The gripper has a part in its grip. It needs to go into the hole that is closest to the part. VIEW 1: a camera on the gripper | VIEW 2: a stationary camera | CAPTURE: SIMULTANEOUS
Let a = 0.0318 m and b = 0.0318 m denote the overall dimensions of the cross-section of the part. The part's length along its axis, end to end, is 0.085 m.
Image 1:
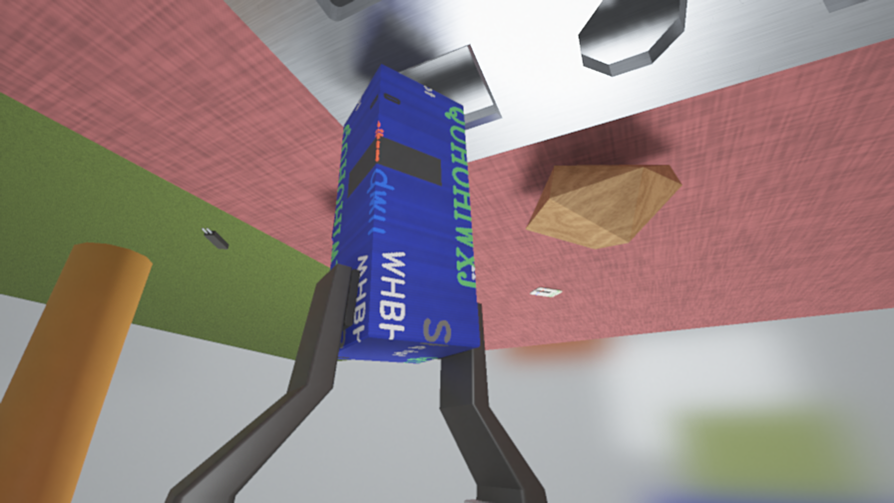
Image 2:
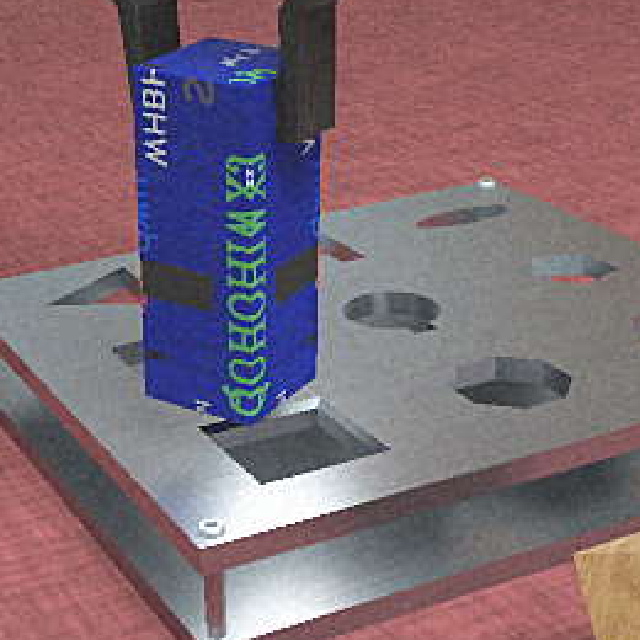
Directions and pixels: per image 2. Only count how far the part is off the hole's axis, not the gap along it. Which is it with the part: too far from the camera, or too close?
Too far from the camera, 5.0 mm.

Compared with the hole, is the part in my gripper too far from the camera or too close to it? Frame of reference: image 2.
It's too far from the camera.

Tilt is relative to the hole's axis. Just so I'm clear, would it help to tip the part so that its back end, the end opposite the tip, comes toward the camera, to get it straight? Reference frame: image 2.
No

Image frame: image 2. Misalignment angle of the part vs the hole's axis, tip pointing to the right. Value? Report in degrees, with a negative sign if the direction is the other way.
-2

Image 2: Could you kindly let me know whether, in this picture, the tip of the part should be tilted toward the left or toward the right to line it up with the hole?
The tip should be tilted toward the right.

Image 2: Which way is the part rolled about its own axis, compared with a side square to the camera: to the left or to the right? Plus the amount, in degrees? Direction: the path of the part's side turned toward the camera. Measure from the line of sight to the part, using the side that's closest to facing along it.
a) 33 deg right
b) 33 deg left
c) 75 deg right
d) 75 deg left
b

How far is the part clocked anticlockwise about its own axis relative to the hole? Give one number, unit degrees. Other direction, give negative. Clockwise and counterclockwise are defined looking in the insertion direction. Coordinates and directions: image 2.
31

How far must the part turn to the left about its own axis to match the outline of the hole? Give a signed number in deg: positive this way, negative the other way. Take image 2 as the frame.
31
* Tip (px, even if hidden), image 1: [402, 114]
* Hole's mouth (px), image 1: [443, 100]
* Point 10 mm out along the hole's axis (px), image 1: [443, 120]
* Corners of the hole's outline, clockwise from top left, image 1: [384, 83], [467, 50], [496, 116], [425, 140]
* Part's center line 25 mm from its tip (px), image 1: [401, 171]
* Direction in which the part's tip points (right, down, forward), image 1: [-0.03, -0.91, 0.41]
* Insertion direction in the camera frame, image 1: [0.00, -0.90, 0.44]
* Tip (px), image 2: [231, 387]
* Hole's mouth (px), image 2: [292, 438]
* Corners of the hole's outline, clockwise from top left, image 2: [207, 428], [317, 400], [380, 448], [265, 480]
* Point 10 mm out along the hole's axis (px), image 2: [291, 403]
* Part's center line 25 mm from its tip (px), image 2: [230, 298]
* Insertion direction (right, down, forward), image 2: [0.05, 0.90, 0.44]
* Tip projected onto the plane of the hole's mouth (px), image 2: [233, 431]
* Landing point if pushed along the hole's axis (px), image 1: [403, 89]
